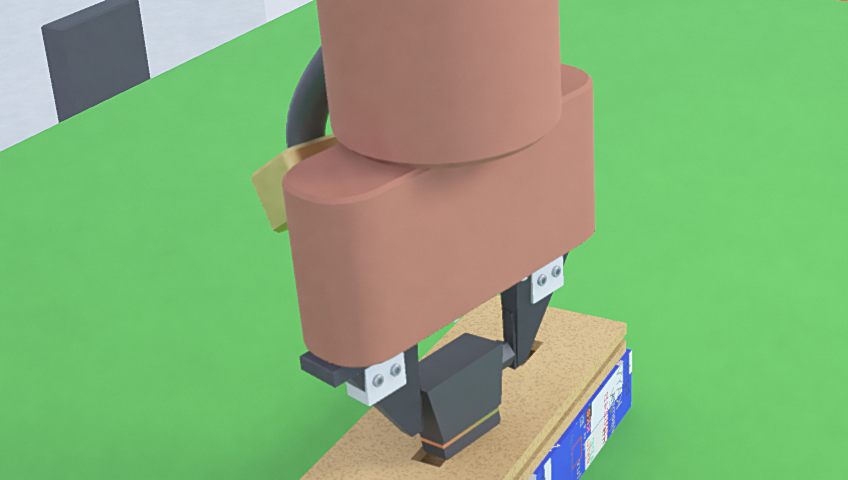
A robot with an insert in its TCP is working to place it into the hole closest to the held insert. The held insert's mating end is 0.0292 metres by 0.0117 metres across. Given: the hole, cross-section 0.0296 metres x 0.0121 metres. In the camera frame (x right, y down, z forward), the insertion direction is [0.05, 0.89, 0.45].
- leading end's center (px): (463, 437)
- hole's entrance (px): (444, 441)
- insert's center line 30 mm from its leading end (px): (448, 366)
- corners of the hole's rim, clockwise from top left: (448, 416), (477, 424), (439, 467), (410, 459)
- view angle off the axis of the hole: 55 degrees
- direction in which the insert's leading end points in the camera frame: [0.19, 0.91, 0.37]
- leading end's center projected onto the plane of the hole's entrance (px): (463, 441)
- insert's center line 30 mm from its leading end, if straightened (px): (459, 368)
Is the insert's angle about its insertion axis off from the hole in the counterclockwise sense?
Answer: No.
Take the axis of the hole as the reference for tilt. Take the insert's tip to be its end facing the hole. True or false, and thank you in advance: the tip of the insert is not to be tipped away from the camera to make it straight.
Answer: False
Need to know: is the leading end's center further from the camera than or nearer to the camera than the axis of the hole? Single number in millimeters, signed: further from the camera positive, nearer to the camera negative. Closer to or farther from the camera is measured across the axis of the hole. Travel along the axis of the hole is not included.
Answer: -0.6
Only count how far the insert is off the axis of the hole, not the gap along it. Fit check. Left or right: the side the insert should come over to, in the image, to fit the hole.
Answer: Left
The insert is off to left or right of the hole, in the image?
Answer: Right
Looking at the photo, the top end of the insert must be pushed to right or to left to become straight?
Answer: right
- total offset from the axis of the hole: 6.9 mm
